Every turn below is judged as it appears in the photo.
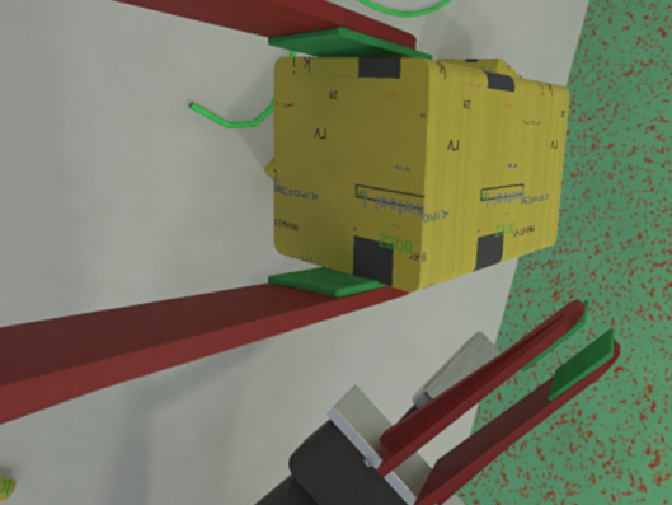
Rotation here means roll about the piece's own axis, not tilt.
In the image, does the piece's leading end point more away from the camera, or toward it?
Away

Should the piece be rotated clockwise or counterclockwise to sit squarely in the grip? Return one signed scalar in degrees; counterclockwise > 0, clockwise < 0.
4.7
